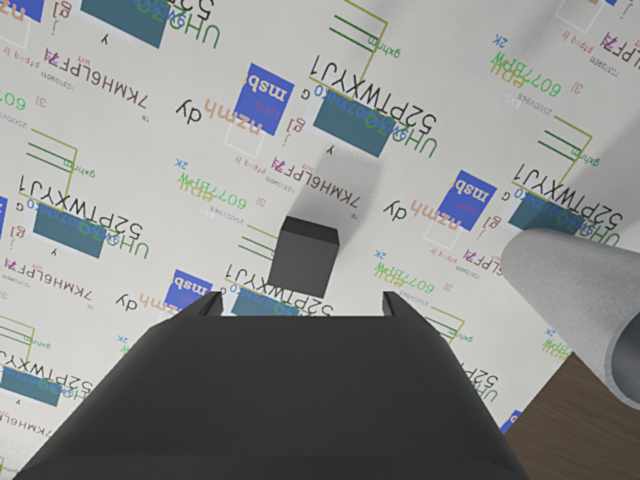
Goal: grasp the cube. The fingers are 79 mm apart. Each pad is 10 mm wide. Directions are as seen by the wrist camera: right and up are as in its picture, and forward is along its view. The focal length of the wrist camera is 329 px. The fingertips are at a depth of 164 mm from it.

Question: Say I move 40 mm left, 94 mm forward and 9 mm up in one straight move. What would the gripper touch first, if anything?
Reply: The cube

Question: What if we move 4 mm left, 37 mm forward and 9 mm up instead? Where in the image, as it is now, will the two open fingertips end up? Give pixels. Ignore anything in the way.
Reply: (235, 273) and (364, 273)

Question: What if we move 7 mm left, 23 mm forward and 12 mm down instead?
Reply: (222, 313) and (362, 313)

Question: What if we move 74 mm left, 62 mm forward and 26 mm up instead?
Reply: (141, 245) and (256, 245)

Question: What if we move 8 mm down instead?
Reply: (223, 315) and (382, 315)

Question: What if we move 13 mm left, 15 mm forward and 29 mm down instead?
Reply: (206, 348) and (352, 348)

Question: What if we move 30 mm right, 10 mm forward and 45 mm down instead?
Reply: (285, 381) and (435, 381)

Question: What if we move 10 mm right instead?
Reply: (242, 299) and (401, 299)

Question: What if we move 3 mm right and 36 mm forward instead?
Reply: (244, 289) and (375, 289)
